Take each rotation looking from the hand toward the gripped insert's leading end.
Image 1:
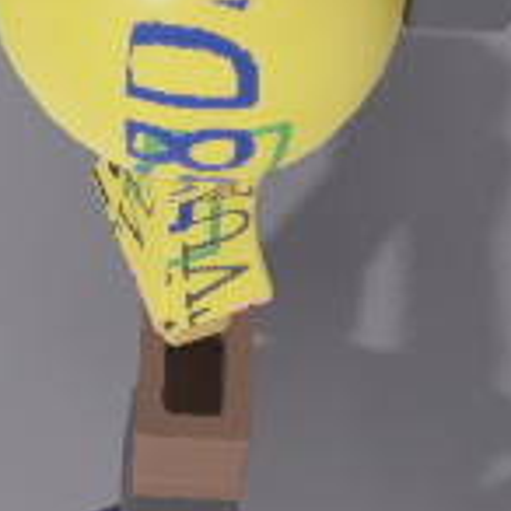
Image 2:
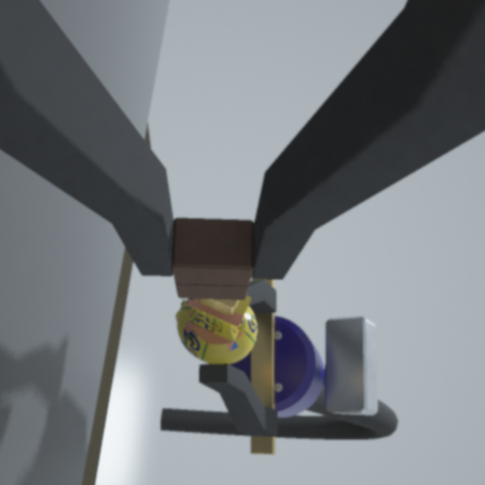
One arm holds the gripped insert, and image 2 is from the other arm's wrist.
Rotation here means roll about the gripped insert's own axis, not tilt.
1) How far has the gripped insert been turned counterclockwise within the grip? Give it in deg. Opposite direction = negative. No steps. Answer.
23
